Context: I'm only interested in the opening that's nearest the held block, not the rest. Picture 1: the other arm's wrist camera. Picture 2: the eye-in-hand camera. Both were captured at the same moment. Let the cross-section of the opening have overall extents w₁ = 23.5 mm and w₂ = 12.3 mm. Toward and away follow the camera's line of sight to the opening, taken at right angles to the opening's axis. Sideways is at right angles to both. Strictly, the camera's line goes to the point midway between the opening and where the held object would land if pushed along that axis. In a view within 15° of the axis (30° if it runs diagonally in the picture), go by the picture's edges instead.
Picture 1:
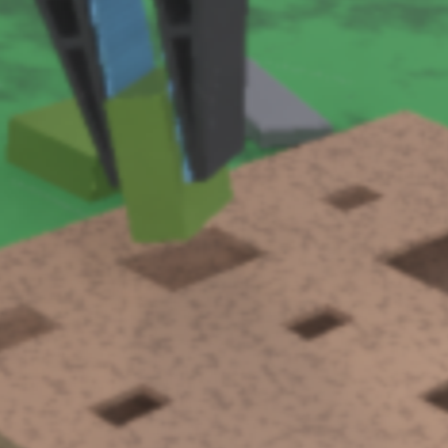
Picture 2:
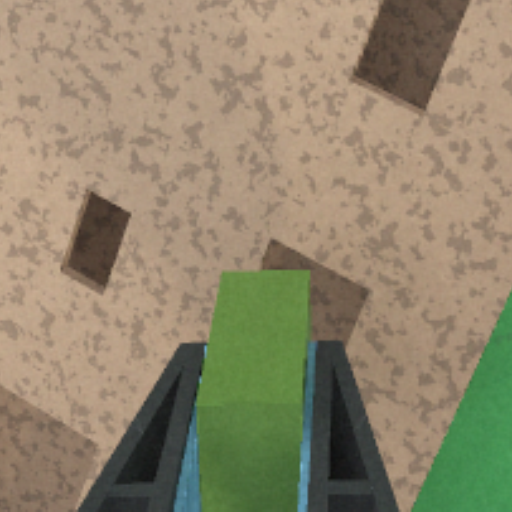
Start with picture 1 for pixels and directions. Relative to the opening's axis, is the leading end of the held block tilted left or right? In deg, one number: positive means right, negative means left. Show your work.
Leading end at [184, 221]
20 mm back along its center line: [161, 96]
If it were straight, that would be at [201, 101]
The difference has a component of 40.4 px left
At about 6.65 px/mm, that's 40.4 / 6.65 = 6.1 mm
Its back end leans asin(6.1 / 20) = 18° that way, so its leading end points right
So: 18
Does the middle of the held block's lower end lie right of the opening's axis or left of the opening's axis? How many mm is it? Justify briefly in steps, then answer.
Leading end at [184, 221], opening at [193, 257]
Gap along the axis ≈ 7.6 mm
Pushed straight in, it lands at [178, 264]
Its miss has a component of 14.1 px left
Scale that way ≈ 6.34 px/mm
Offset = 14.1 / 6.34 = 2.2 mm
So: 2.2 mm left
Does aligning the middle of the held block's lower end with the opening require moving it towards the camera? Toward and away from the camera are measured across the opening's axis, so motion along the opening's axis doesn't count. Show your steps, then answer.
Picture 1: leading end at [184, 221], opening at [193, 257]
Picture 2: leading end at [268, 357], opening at [285, 349]
Let g be the gap along the axis, d the offset away from picture 1's camera, and s the offset to the right in picture 1
s ≈ -2.2 mm
In picture 1 it looks 5.5 mm out along the axis: 0.9 g + 0.44 d = 5.5
In picture 2 it looks -0.9 mm across the axis (right is positive): 0.78 d - 0.62 s = -0.9
Solving: g = 7.5 mm, d = -2.9 mm
So: no
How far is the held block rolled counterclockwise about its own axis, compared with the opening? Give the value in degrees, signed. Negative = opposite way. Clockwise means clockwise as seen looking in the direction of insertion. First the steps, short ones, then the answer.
Across its leading end, its midline runs from [157, 222] to [211, 219]
Matched to the opening, that would run from [163, 219] to [206, 222]
So it's rolled about 21° counterclockwise
So: 21
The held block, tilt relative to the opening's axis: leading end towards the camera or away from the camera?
towards
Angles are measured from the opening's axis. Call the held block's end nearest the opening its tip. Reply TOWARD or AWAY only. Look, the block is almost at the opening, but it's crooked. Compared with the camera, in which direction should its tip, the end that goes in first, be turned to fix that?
AWAY
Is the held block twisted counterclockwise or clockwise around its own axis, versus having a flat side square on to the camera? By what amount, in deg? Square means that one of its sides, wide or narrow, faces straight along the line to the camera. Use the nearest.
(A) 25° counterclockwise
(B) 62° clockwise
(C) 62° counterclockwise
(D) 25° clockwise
D
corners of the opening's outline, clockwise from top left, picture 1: [114, 262], [213, 225], [270, 253], [172, 292]
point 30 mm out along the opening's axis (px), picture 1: [219, 81]
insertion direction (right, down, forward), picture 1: [-0.10, 0.86, 0.50]
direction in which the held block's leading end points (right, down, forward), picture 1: [0.19, 0.92, 0.35]
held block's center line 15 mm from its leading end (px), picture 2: [258, 449]
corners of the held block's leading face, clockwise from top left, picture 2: [222, 270], [310, 269], [313, 441], [228, 442]
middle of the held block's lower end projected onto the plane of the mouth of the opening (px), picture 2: [295, 322]
